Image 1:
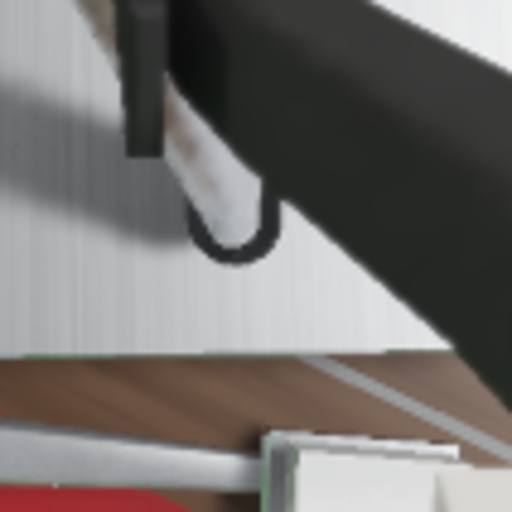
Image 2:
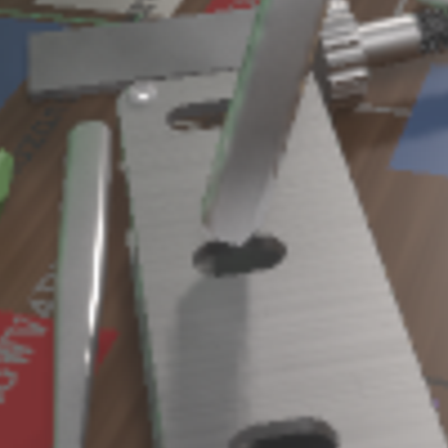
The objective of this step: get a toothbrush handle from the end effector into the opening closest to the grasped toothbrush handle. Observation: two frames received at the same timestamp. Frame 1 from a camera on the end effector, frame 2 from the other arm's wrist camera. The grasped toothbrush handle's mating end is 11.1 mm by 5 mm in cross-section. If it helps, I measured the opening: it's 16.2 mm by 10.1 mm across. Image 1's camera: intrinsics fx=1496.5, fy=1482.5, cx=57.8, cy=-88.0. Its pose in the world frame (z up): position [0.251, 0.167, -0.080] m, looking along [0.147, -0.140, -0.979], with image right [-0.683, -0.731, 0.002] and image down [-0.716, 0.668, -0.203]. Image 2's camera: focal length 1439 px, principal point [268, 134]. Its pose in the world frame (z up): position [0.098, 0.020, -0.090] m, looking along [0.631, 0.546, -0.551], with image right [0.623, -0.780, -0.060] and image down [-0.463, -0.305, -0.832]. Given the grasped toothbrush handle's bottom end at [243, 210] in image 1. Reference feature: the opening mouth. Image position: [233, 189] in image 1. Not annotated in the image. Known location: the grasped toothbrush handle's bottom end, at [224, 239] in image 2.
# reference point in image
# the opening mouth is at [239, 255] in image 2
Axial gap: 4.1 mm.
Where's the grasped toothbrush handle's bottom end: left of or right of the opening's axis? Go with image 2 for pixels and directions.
Left

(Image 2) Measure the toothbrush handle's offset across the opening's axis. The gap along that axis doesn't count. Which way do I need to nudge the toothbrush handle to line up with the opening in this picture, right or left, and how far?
Right, 2.2 mm

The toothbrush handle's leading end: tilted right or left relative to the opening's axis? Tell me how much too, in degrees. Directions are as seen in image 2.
Left, 21°

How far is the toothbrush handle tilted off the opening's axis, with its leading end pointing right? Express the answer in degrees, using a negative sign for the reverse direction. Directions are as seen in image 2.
-21

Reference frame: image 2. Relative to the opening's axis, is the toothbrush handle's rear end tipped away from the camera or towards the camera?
Away

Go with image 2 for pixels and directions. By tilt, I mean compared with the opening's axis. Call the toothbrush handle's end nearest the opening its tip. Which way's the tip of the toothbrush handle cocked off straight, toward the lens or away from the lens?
Toward

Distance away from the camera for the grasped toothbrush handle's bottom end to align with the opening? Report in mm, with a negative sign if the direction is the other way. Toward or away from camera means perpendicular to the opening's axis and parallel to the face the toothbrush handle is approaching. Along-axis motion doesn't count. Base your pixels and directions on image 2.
+0.6
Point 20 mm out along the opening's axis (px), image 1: [258, 184]
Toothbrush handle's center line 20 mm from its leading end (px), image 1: [197, 125]
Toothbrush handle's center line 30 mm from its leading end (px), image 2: [274, 69]
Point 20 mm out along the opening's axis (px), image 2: [230, 158]
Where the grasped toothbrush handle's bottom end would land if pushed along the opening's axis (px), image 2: [226, 258]
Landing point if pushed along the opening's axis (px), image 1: [238, 210]

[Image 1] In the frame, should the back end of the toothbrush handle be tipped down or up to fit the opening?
down

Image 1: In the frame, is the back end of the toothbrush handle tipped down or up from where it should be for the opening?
up
